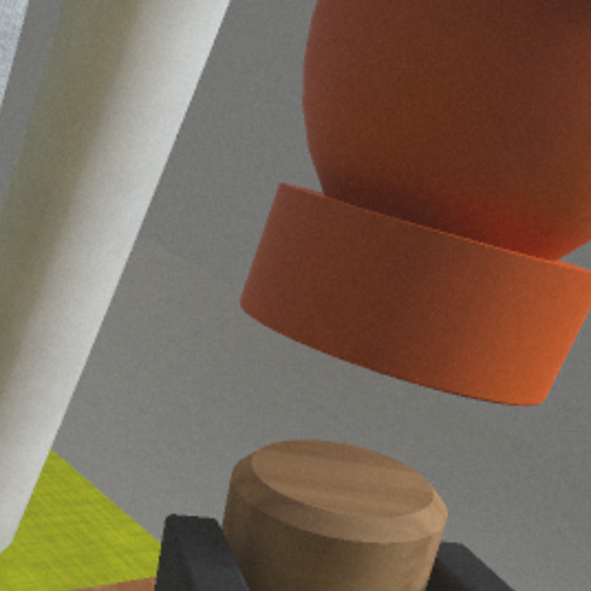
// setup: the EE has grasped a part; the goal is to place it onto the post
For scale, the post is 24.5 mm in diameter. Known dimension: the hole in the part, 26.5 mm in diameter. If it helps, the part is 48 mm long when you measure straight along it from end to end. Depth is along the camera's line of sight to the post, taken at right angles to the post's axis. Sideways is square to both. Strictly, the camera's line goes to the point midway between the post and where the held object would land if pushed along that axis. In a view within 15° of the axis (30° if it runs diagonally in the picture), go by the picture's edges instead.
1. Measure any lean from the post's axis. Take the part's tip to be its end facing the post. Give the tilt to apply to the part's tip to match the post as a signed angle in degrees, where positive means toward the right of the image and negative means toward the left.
+8°
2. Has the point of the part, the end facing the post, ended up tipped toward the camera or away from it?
Toward the camera
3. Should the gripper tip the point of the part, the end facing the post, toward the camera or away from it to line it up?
Away from it
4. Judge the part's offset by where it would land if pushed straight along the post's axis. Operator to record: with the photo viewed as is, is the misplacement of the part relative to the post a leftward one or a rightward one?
Rightward
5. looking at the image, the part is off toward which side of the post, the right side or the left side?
the right side
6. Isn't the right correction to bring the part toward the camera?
Yes
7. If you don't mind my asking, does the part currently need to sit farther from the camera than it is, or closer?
closer
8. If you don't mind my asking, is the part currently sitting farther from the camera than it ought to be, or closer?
farther
